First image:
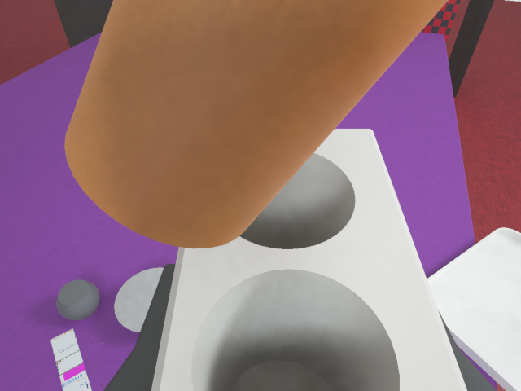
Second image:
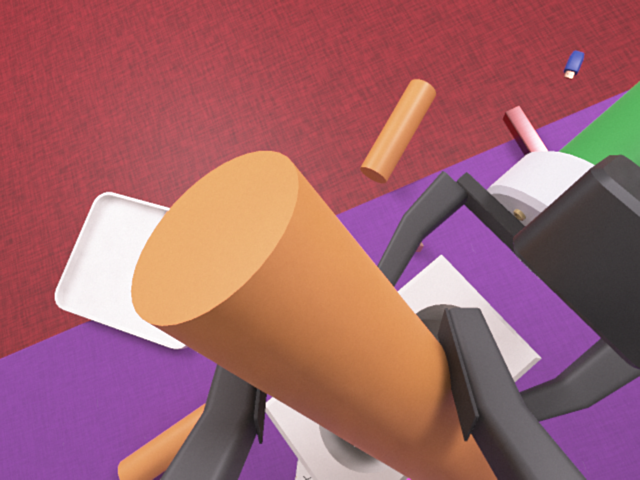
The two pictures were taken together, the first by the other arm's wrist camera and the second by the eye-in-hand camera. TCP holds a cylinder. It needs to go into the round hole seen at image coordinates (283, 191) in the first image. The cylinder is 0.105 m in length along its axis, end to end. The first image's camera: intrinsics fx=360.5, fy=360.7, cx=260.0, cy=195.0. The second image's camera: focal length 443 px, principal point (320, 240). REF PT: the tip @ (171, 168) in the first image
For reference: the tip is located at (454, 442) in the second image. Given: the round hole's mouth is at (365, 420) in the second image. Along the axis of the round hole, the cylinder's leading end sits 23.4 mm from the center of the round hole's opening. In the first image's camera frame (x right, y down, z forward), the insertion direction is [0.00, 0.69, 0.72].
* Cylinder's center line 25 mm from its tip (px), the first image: (261, 19)
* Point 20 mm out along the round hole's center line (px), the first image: (288, 119)
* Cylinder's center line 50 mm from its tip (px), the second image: (380, 377)
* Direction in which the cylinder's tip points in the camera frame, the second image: [0.52, 0.57, 0.63]
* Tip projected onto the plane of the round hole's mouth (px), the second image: (443, 432)
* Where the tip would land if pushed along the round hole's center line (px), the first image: (192, 256)
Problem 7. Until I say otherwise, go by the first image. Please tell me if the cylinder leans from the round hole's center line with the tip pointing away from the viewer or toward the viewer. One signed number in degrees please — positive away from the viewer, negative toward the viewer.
-3.6
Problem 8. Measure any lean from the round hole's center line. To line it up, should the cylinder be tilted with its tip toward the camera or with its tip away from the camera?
Tilt it 3.6° with its tip away from the camera.
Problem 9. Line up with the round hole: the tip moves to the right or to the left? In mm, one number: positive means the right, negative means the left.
20.5
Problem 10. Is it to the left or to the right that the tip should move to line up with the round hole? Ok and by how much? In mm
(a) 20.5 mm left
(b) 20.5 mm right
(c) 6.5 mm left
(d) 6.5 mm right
b
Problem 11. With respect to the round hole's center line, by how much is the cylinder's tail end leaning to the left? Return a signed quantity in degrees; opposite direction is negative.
-33.7
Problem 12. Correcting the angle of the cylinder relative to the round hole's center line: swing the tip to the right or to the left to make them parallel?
Right
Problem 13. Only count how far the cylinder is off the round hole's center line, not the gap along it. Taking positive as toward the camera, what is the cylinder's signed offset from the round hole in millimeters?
+16.6 mm
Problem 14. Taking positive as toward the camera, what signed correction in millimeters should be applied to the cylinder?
-16.6 mm
